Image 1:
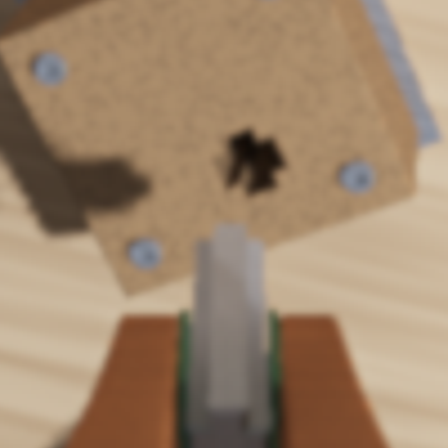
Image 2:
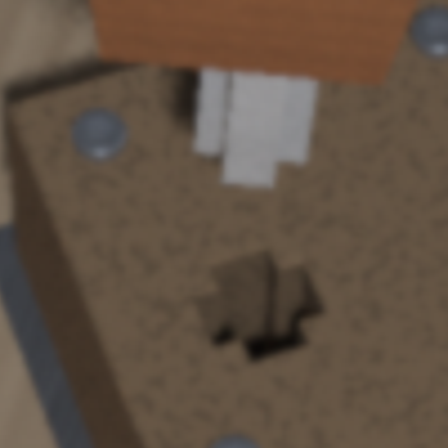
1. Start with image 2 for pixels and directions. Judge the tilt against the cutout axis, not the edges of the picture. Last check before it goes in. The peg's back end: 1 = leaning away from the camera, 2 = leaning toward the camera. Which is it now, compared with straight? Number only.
2
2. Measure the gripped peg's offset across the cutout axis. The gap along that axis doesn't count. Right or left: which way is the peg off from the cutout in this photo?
It's off to the left.
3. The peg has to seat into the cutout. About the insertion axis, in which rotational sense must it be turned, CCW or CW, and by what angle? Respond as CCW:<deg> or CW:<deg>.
CCW:25
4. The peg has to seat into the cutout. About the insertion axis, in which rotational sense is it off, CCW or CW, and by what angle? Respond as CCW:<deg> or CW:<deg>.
CW:25
